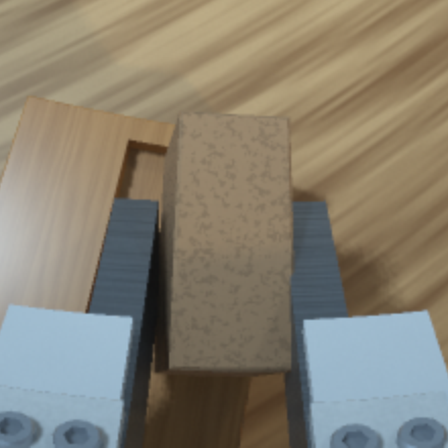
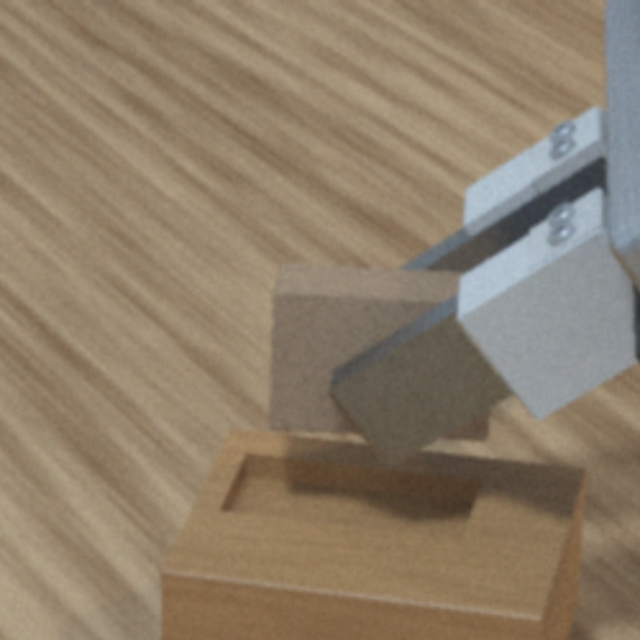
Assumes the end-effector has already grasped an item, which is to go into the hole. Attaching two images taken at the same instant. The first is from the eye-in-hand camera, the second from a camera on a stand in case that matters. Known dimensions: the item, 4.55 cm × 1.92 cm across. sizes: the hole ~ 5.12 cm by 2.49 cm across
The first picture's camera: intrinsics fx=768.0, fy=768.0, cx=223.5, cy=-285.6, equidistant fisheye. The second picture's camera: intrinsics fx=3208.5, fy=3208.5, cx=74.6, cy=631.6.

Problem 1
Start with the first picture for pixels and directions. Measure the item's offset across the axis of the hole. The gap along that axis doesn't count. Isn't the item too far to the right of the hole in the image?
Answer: Yes
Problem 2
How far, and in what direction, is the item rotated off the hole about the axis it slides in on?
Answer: 8.3 degrees counterclockwise
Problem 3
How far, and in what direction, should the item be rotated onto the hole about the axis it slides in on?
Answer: 8.3 degrees clockwise
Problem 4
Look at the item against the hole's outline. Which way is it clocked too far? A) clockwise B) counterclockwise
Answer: B
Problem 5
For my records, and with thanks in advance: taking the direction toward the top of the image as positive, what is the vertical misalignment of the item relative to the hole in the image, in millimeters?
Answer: -5.2 mm
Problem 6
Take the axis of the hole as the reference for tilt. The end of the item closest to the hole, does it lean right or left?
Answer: It leans left.
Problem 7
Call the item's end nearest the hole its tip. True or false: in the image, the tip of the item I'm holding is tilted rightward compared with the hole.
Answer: False
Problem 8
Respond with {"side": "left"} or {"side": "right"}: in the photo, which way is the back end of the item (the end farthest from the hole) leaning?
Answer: {"side": "right"}
